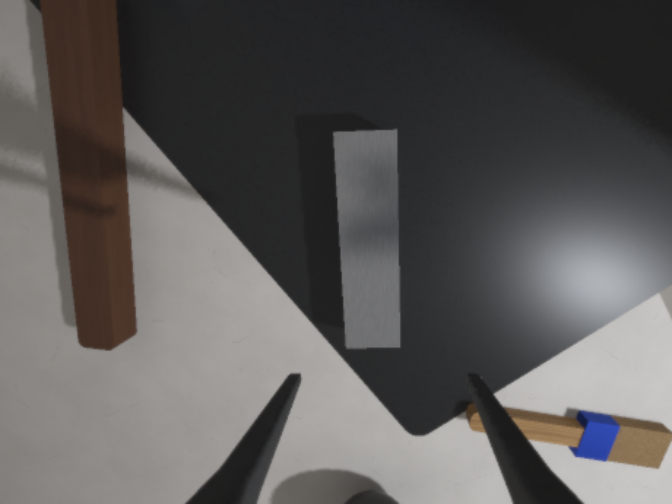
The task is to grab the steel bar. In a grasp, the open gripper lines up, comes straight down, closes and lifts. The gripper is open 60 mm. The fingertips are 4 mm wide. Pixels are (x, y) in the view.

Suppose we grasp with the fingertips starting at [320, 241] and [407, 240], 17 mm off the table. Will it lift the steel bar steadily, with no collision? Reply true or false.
true
